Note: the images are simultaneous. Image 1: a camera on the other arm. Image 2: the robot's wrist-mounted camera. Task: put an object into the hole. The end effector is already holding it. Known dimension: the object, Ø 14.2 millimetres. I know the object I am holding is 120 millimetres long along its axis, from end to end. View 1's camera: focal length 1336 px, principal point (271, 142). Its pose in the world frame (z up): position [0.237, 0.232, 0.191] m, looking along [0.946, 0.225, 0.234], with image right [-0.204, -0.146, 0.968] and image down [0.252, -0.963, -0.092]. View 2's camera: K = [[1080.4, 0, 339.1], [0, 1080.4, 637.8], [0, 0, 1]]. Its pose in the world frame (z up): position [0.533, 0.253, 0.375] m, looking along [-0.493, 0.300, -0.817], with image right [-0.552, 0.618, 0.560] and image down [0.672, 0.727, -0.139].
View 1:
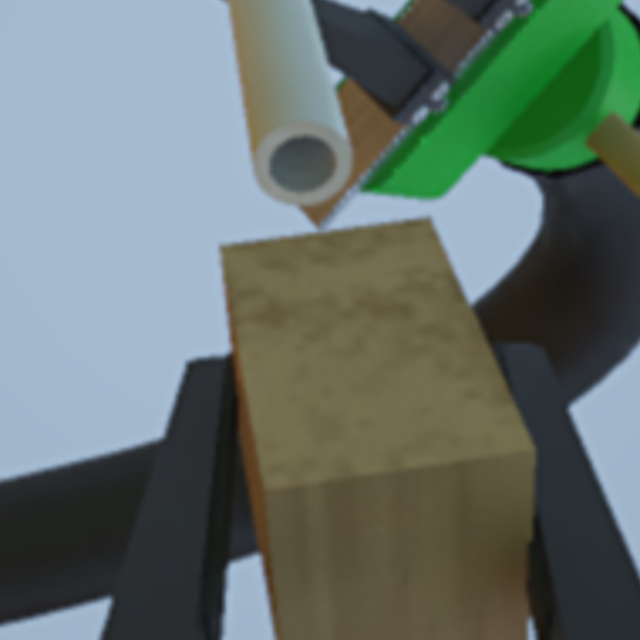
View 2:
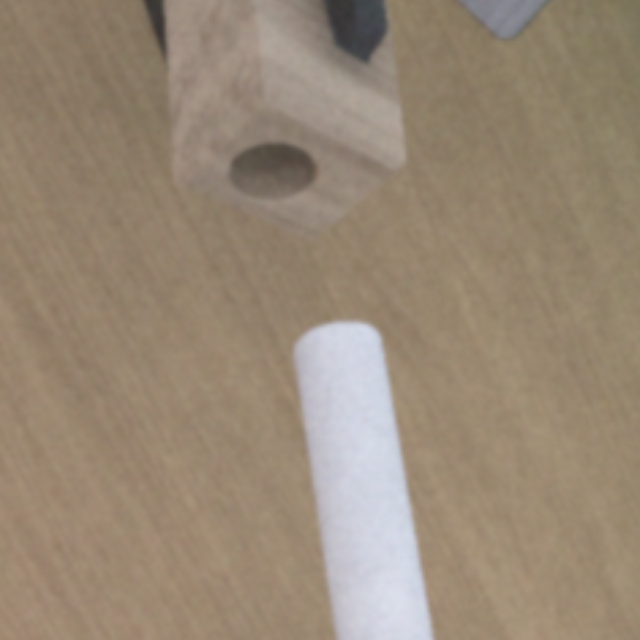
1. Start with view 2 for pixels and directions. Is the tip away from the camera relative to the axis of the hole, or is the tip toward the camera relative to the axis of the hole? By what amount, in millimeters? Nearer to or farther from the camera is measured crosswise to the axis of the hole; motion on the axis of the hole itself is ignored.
away, 3.3 mm

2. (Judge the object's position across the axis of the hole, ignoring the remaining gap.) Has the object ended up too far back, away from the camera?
Yes

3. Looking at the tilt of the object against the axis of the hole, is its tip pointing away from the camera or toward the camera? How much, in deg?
0°

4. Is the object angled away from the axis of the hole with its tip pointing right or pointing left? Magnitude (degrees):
left, 3°

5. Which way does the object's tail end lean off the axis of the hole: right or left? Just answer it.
right

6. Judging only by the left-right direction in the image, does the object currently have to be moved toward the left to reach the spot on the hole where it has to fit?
Yes

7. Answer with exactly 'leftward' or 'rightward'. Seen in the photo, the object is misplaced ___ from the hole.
rightward
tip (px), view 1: (302, 164)
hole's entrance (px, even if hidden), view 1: (322, 346)
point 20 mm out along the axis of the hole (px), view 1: (298, 256)
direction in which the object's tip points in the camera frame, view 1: [0.09, 0.52, -0.85]
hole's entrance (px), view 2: (272, 175)
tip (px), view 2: (337, 346)
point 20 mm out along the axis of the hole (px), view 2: (281, 281)
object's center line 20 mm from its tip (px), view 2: (355, 459)
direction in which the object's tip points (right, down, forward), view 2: [-0.14, -0.96, 0.25]
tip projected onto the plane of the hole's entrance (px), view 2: (322, 184)
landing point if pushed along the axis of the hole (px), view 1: (341, 288)

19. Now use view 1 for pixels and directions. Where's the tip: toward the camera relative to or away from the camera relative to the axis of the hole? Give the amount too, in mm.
toward, 7.6 mm
